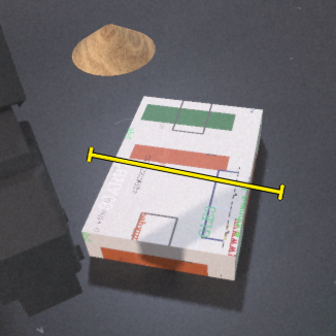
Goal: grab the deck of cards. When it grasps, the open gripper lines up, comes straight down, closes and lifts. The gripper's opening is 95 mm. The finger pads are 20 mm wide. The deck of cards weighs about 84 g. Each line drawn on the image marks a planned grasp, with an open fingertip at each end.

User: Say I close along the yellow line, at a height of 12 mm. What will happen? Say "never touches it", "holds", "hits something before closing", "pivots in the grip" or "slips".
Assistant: holds
